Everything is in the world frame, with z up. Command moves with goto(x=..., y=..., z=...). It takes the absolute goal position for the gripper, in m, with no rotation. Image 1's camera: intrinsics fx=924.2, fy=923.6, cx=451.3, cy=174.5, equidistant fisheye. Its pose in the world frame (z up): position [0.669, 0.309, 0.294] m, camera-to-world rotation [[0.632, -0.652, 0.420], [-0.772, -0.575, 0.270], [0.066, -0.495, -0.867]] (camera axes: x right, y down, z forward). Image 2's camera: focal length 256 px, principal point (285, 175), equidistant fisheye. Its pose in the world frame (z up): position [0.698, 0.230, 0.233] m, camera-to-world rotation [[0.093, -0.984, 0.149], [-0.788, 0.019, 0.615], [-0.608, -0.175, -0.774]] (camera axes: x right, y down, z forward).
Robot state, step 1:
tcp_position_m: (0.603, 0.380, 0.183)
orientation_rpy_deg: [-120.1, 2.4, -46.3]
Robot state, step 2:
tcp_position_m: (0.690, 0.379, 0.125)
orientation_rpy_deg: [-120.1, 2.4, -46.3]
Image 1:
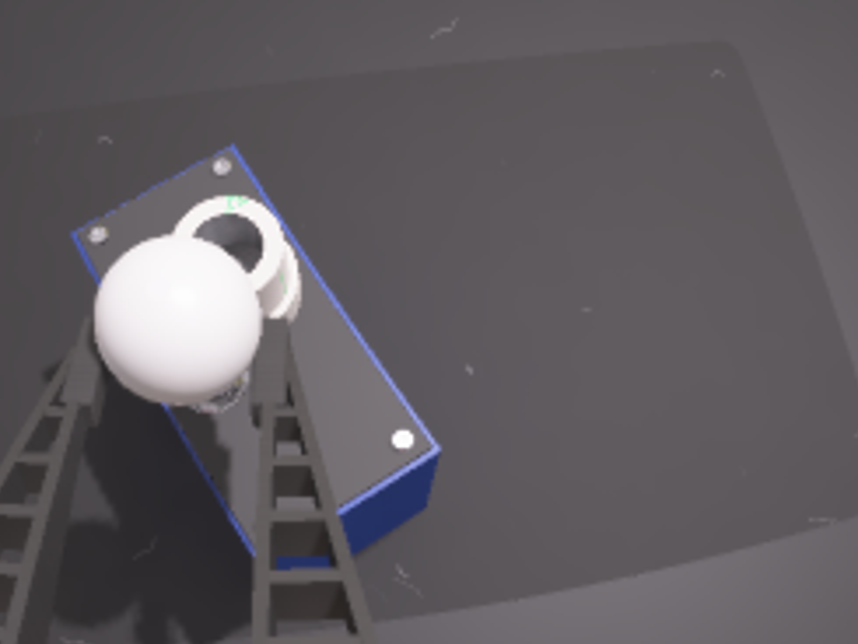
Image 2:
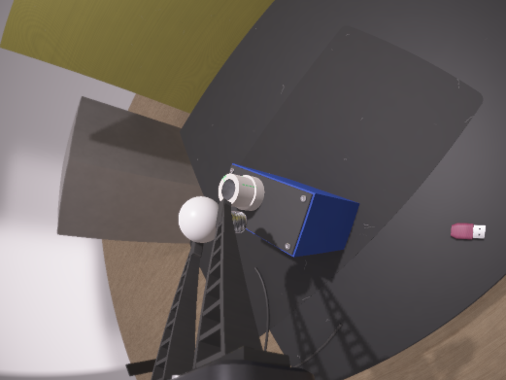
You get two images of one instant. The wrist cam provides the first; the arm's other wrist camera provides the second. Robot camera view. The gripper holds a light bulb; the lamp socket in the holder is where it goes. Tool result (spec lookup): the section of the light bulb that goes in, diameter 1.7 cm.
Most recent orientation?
[-120.1, 2.4, -46.3]
